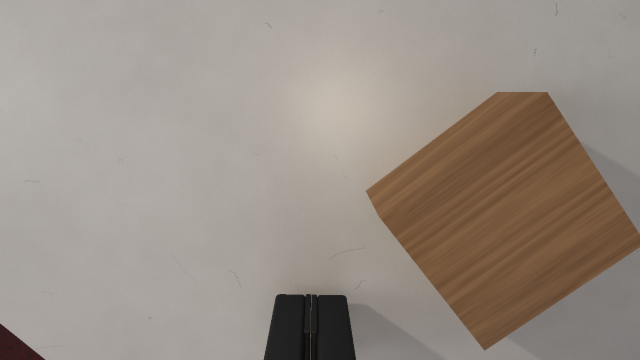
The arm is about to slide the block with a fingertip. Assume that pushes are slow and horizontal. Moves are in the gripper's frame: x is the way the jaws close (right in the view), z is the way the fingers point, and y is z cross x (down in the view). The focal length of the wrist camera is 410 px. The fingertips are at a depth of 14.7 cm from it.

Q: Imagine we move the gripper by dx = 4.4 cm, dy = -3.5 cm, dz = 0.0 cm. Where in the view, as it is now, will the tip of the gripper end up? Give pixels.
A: [440, 233]

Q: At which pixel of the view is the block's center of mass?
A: [490, 214]

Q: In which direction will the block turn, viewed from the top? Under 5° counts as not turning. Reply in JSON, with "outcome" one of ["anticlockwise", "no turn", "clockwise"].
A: {"outcome": "no turn"}
